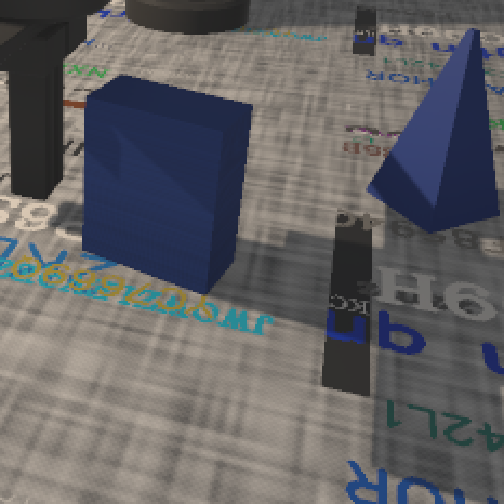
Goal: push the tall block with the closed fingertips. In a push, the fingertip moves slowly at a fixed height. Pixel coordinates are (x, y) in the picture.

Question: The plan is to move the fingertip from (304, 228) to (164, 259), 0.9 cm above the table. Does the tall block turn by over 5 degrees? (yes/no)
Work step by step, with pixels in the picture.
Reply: In the picture, it goes mostly left.
The center of mass is at (162, 182). Projected to the push's height, it's at (158, 237).
The push's line passes below the center of mass.
Pushing left, below the center of mass, turns it clockwise.
Answer: yes
